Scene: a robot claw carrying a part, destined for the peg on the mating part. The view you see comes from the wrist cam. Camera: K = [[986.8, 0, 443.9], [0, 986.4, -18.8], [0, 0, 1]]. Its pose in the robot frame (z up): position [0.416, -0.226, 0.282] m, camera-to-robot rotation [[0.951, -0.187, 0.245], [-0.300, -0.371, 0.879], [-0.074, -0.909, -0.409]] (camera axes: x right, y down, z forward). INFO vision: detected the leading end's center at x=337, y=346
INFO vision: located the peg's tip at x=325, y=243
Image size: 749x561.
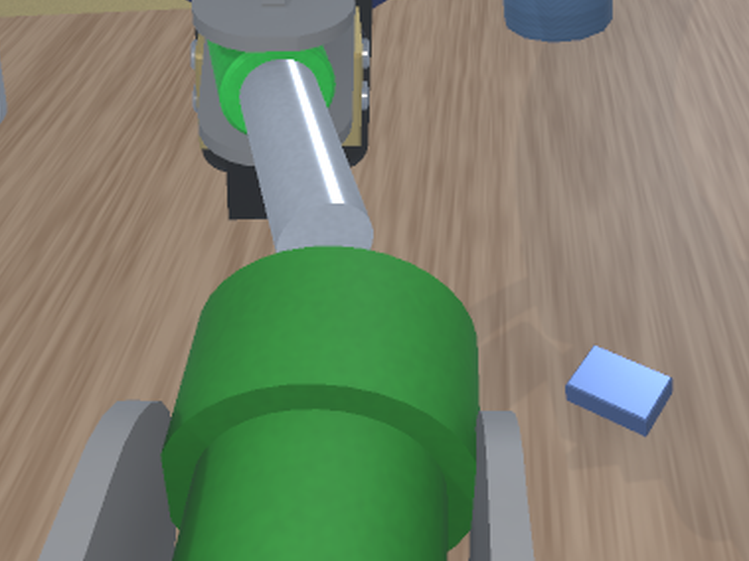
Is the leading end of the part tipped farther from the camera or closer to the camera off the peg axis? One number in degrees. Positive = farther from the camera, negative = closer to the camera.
0
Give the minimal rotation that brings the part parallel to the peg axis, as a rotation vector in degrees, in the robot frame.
[-2, -1, 18]
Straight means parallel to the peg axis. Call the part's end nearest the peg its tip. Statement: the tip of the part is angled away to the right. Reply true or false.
true
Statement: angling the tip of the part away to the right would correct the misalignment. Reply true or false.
false
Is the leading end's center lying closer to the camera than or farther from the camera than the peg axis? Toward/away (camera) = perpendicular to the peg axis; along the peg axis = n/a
closer
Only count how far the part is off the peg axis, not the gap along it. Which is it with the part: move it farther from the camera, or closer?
Move it farther from the camera, 10.4 mm.
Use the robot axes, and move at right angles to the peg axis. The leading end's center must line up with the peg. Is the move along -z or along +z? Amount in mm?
10.1 mm -z
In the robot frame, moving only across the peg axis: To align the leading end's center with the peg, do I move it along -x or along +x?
+x
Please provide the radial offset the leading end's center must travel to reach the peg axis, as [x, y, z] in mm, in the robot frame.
[2.6, 0.5, -10.1]
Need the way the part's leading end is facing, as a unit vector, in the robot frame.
[0.31, 0.95, 0.09]
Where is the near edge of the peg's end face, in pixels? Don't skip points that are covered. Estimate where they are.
x=314, y=206
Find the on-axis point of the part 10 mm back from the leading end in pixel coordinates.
x=323, y=468
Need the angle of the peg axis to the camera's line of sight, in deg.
41
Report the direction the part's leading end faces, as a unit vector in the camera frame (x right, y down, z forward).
[0.00, -0.49, 0.87]
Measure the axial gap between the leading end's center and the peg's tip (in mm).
23.2
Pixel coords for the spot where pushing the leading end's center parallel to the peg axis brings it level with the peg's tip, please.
x=286, y=168
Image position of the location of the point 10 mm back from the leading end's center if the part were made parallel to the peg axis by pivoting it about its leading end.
x=369, y=456
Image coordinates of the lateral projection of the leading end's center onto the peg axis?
x=383, y=428
